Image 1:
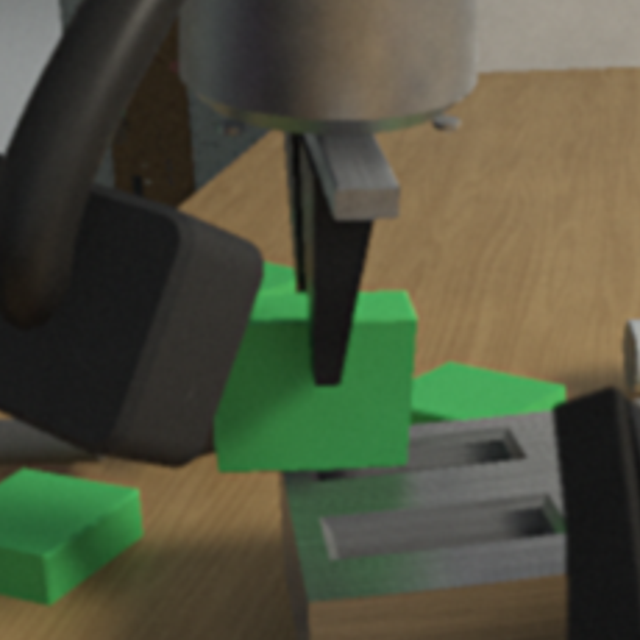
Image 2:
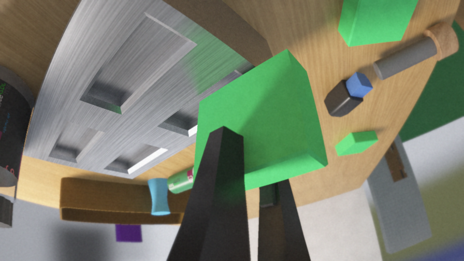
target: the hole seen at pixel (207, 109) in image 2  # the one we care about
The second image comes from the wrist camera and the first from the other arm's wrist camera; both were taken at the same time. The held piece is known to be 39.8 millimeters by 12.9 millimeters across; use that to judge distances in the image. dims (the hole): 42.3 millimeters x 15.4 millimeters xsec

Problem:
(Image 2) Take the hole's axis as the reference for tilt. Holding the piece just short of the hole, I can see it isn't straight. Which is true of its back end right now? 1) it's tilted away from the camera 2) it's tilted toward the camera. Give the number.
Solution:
2
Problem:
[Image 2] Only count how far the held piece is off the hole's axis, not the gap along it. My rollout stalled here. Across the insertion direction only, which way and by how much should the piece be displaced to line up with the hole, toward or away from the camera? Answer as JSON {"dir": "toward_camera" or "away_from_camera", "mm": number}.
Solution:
{"dir": "away_from_camera", "mm": 14.2}
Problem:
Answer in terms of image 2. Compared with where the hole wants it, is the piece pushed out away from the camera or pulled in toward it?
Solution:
Pulled in
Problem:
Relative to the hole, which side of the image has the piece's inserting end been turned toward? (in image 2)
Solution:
Right
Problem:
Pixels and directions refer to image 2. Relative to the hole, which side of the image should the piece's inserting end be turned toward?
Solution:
Left
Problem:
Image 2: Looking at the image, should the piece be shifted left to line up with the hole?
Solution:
Yes
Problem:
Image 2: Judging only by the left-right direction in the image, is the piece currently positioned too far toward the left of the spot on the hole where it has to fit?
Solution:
No
